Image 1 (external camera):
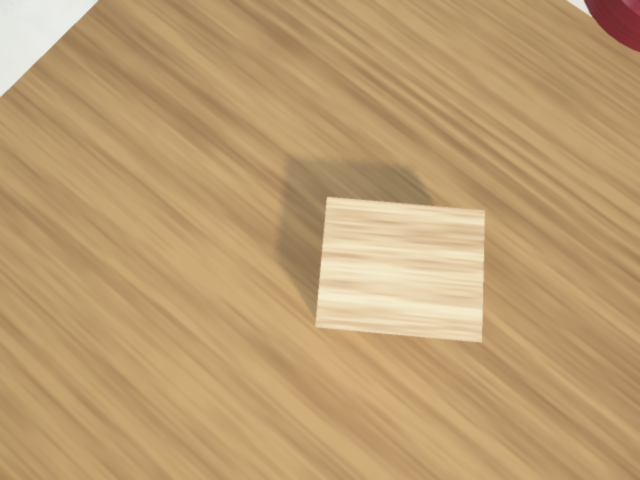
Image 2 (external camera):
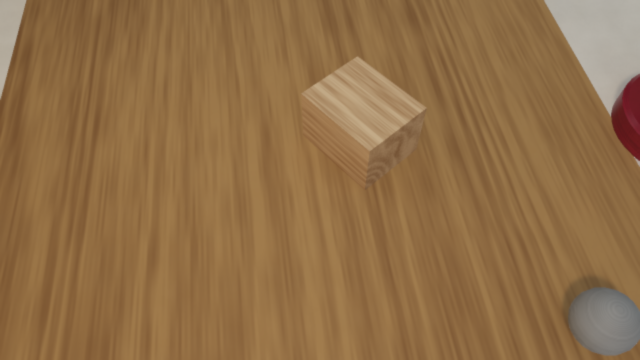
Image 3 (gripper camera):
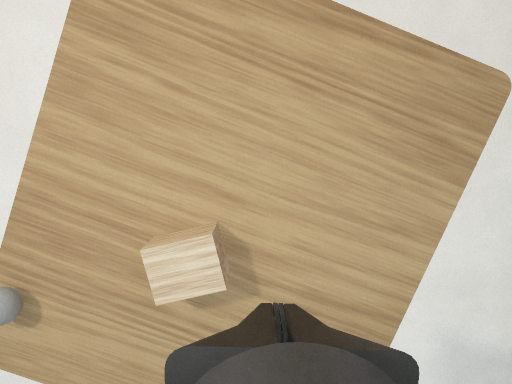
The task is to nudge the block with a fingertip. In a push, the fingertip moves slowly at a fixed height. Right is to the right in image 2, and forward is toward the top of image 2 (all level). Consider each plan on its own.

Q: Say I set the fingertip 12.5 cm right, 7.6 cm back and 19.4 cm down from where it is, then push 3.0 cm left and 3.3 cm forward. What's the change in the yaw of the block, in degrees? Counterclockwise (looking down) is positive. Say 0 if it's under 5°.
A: 23

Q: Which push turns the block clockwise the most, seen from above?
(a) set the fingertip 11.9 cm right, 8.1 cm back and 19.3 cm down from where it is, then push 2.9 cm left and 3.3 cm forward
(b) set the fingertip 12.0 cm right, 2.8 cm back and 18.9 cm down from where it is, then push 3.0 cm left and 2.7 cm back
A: (b)

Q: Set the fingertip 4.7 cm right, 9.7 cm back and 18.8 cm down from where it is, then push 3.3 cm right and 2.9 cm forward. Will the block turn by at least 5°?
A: Yes.
